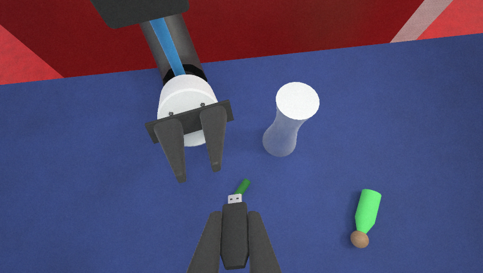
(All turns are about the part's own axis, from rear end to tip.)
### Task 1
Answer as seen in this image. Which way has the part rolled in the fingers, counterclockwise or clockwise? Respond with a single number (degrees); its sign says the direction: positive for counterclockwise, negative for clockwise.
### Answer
+12
